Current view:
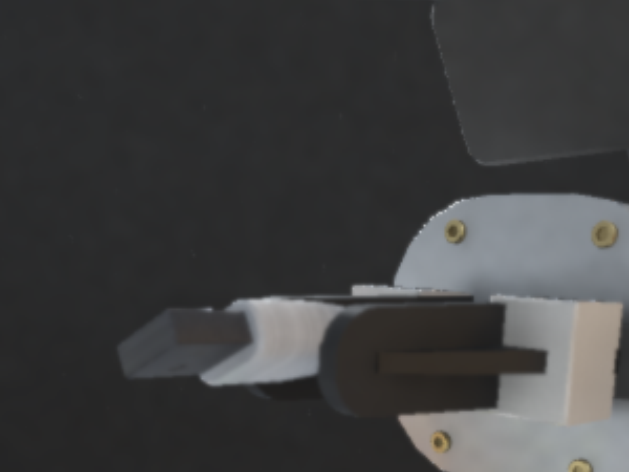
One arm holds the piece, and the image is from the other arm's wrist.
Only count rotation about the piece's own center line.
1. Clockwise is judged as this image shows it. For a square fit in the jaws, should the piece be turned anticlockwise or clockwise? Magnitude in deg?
clockwise, 27°

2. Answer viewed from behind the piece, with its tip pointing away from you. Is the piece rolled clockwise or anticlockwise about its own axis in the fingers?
clockwise
